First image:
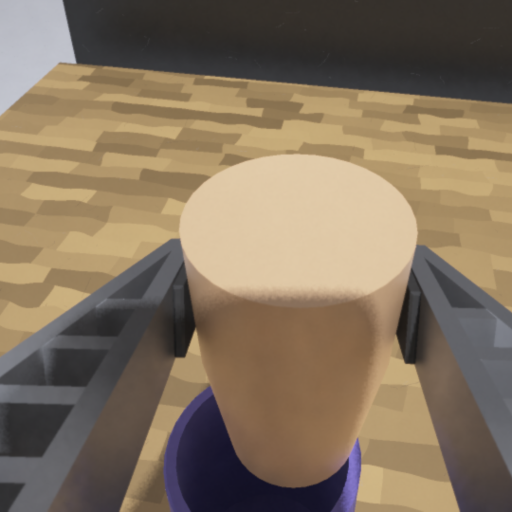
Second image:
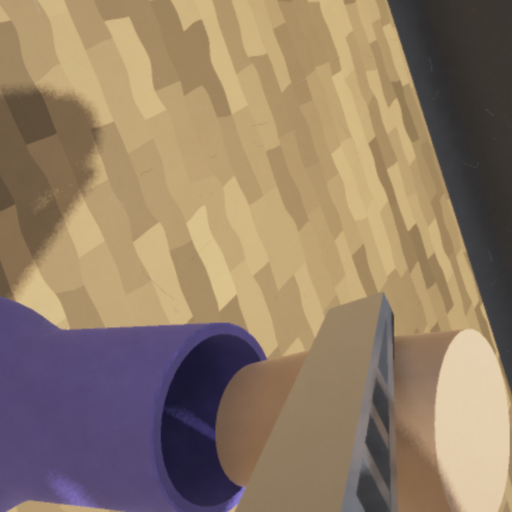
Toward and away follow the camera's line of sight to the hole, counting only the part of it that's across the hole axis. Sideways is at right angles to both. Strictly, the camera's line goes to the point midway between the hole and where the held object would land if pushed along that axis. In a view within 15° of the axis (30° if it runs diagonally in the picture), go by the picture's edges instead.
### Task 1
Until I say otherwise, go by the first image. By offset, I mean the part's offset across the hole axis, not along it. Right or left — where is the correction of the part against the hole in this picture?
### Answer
Left

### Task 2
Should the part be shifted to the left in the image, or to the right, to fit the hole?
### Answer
It should be shifted to the left.

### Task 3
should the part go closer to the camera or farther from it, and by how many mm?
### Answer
closer to the camera, 3 mm

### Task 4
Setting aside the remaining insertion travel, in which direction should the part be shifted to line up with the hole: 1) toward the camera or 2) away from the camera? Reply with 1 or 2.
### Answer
1
